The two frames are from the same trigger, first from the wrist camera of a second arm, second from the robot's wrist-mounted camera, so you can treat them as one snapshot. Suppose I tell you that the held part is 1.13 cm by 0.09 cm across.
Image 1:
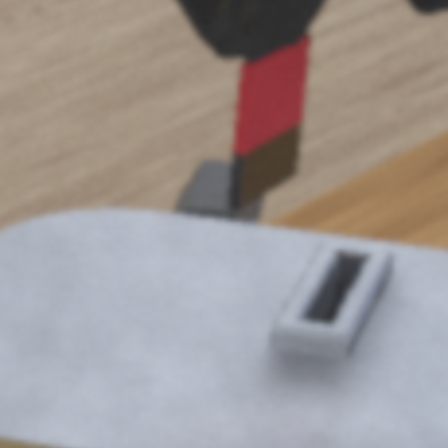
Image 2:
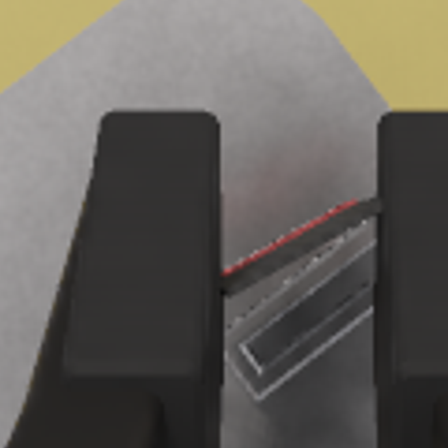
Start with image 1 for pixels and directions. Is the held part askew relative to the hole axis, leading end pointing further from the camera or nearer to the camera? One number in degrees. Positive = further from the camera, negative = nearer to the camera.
-7
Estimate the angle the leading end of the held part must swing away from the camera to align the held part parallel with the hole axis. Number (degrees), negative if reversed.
7
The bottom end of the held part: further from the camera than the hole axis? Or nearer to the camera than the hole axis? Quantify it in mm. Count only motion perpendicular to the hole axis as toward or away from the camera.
further, 1.3 mm
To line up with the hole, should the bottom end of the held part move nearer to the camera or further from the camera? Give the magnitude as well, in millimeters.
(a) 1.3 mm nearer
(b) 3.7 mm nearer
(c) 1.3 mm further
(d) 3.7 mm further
a
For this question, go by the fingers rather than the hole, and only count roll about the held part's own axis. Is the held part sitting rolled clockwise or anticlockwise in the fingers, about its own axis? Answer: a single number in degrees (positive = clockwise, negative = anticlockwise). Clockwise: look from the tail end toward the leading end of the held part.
-29
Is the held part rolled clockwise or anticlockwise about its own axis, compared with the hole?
clockwise
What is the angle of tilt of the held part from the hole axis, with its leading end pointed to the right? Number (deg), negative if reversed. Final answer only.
-1
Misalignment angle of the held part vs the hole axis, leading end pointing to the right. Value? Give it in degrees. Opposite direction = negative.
-1
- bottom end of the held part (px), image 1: [263, 192]
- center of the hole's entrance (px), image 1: [334, 286]
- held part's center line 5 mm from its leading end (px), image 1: [269, 121]
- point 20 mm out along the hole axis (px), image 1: [362, 8]
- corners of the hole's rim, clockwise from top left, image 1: [338, 251], [367, 255], [330, 323], [300, 319]
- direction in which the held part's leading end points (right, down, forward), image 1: [-0.03, 0.90, 0.44]
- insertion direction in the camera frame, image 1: [0.01, 0.84, 0.54]
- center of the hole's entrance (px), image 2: [320, 305]
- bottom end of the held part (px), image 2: [274, 247]
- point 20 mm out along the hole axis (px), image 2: [322, 336]
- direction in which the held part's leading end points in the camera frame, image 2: [-0.09, 0.20, 0.98]
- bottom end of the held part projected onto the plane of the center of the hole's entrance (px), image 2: [275, 241]
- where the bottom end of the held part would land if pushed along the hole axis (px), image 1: [256, 274]
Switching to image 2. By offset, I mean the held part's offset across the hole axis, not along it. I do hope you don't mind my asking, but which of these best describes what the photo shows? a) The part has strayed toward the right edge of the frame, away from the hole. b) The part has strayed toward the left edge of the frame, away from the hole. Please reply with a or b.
b
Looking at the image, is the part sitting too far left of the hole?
Yes
